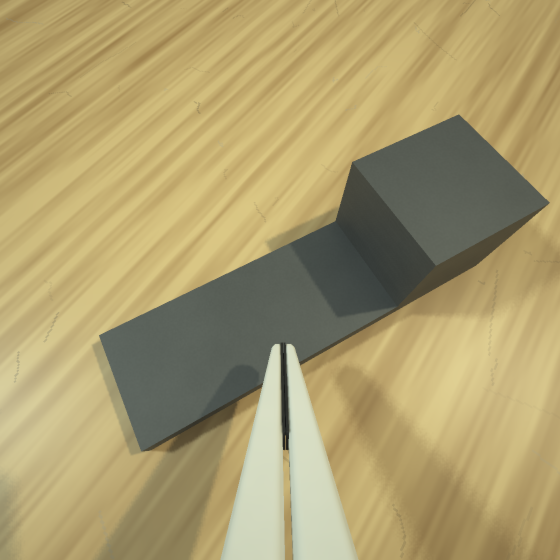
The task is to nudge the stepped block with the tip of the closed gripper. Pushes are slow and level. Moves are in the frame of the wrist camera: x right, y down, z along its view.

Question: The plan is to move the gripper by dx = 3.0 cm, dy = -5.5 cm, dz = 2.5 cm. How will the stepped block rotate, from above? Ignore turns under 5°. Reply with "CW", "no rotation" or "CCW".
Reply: CW

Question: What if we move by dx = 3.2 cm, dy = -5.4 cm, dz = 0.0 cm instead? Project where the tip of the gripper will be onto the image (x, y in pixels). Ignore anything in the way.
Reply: (384, 178)

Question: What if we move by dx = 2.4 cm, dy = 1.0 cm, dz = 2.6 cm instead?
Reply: (346, 363)
